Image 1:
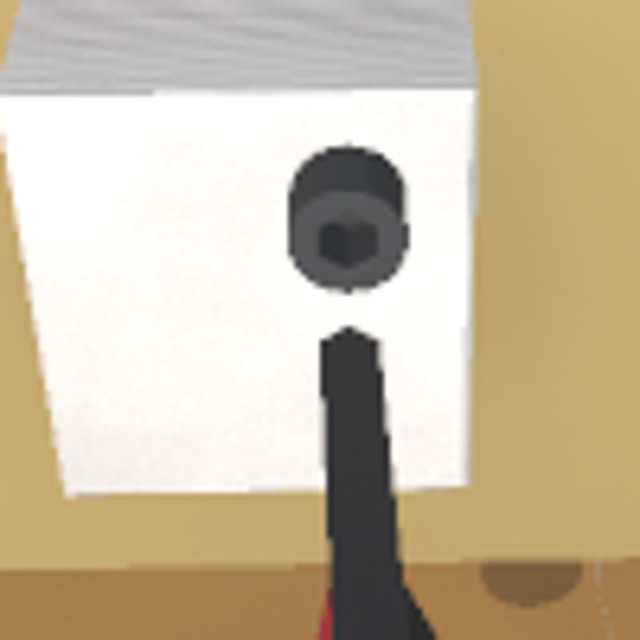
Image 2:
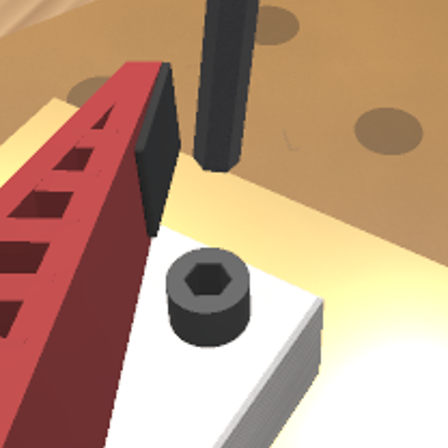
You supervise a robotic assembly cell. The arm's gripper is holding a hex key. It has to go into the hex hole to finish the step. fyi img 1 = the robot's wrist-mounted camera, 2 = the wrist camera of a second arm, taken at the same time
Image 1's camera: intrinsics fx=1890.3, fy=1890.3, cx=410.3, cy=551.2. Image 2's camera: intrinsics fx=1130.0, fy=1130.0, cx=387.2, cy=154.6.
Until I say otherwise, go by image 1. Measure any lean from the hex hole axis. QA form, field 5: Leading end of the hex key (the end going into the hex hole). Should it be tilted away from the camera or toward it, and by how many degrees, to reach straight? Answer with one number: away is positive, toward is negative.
-8°

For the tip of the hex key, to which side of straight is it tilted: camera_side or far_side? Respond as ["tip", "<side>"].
["tip", "far_side"]

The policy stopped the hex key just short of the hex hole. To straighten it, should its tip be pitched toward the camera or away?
Its tip should be pitched toward the camera.

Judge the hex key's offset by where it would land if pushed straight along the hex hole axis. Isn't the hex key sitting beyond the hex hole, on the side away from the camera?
No

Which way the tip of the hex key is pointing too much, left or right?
It points too much to the left.
